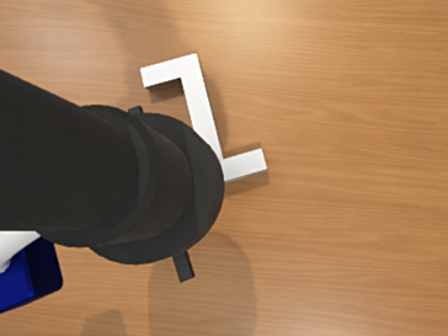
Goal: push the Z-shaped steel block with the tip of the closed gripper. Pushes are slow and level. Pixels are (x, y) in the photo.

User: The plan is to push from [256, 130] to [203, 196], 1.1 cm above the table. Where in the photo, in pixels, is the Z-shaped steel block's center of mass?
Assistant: [203, 119]

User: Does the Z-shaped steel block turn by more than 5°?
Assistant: Yes.
